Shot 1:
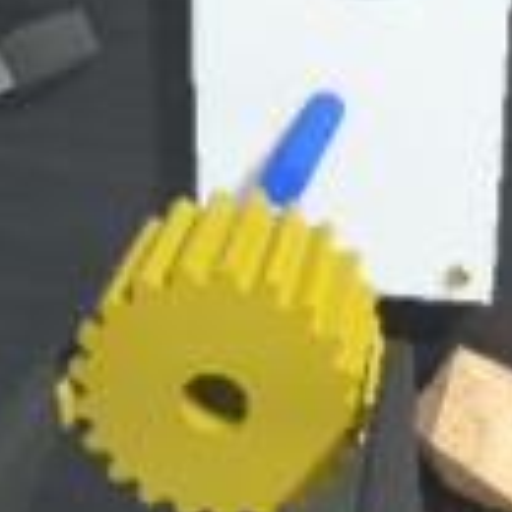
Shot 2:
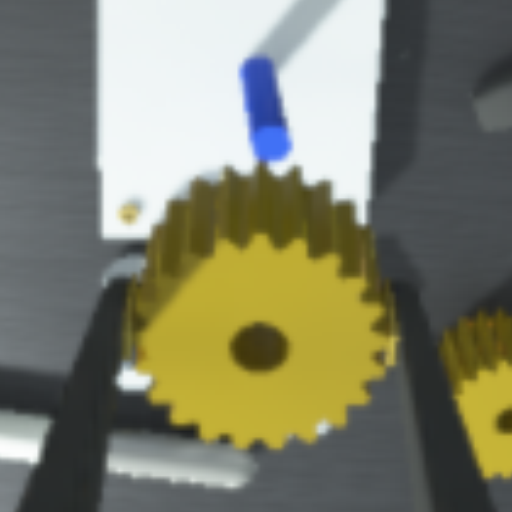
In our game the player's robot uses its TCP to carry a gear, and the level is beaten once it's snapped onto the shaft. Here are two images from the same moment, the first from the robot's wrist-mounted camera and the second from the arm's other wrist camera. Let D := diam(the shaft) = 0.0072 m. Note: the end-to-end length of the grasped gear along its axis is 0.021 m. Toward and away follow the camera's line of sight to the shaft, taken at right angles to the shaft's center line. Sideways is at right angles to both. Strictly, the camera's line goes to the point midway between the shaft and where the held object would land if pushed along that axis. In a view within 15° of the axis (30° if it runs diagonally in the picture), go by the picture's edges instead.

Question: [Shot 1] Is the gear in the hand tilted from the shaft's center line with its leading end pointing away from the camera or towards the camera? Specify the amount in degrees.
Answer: away, 3°
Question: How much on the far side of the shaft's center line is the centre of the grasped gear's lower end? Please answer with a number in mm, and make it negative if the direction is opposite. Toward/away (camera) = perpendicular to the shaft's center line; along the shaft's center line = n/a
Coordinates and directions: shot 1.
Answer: -2.5
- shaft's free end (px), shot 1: [281, 185]
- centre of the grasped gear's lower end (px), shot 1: [246, 312]
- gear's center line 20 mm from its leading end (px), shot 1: [216, 396]
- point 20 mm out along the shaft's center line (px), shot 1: [250, 240]
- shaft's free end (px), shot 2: [271, 145]
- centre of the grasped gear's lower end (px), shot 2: [260, 264]
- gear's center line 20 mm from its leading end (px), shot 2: [259, 341]
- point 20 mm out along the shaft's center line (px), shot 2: [281, 196]
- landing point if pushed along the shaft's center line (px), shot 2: [244, 147]
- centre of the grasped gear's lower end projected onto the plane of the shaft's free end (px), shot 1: [311, 185]
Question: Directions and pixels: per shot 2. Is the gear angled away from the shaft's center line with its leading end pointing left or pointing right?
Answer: right
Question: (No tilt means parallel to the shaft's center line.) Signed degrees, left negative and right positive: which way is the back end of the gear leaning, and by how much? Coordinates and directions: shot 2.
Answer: -4°
